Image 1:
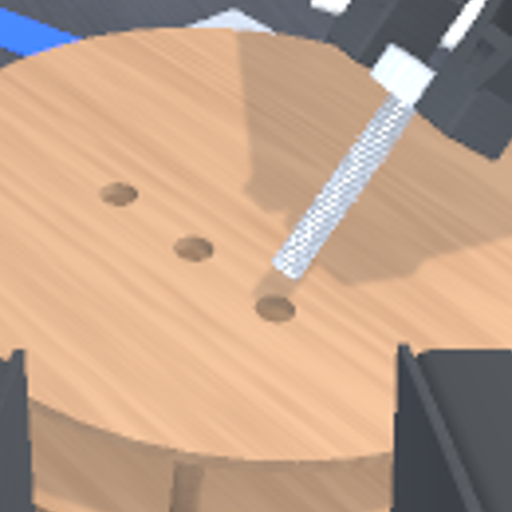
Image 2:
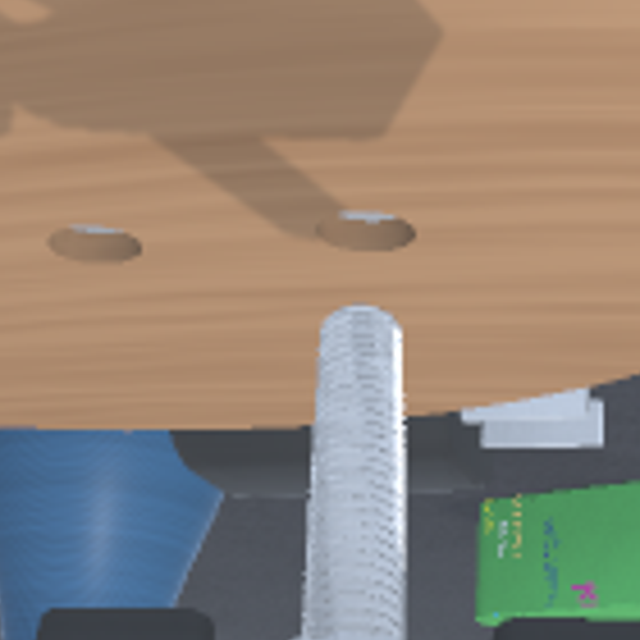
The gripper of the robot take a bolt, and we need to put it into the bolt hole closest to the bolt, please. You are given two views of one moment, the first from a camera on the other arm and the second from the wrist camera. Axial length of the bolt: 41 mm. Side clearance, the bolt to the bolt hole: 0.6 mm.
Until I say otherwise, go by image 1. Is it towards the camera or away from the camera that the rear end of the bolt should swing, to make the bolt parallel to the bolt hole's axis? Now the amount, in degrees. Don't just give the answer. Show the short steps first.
If it were straight, the bolt would be seen about 52° from end-on
It's seen about 76° from end-on
Its rear end leans 76 - 52 = 24° away from the camera, so its tip points towards the camera
=> towards, 24°
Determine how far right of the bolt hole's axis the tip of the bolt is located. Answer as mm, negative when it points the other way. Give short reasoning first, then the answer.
Tip at (285, 269), bolt hole at (275, 308)
Gap along the axis ≈ 8.5 mm
Pushed straight in, it lands at (279, 307)
Its miss has a component of 3.6 px right
Scale that way ≈ 5.73 px/mm
Offset = 3.6 / 5.73 = 0.6 mm
=> 0.6
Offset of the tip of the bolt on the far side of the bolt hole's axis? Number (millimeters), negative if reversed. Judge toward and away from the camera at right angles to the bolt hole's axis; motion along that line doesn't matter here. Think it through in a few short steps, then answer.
Image 1: tip at (285, 269), bolt hole at (275, 308)
Image 2: tip at (360, 335), bolt hole at (365, 232)
Let g be the gap along the axis, d the offset away from image 1's camera, and s the offset to the right in image 1
s ≈ 0.6 mm
In image 1 it looks 6.8 mm out along the axis: 0.77 g + 0.64 d = 6.8
In image 2 it looks 7.4 mm out along the axis: 0.91 g - 0.27 d - 0.31 s = 7.4
Solving: g = 8.5 mm, d = 0.4 mm
=> 0.4
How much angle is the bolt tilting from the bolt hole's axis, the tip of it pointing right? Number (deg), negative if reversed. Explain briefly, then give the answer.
Tip at (285, 269)
30 mm back along its center line: (386, 126)
If it were straight, that would be at (308, 121)
The difference has a component of 80.1 px right
At about 6.2 px/mm, that's 80.1 / 6.2 = 12.9 mm
Its rear end leans asin(12.9 / 30) = 25° that way, so its tip points left
=> -25
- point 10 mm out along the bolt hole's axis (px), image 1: (282, 263)
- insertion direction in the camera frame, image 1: [-0.04, 0.70, 0.71]
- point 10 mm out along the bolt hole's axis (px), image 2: (359, 359)
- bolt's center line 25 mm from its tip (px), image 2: (354, 583)
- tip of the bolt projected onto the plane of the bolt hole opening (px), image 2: (366, 228)
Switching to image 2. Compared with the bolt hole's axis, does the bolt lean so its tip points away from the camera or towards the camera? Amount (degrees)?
away, 34°
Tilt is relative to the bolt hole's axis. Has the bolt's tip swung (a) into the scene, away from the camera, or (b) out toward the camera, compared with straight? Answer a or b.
a
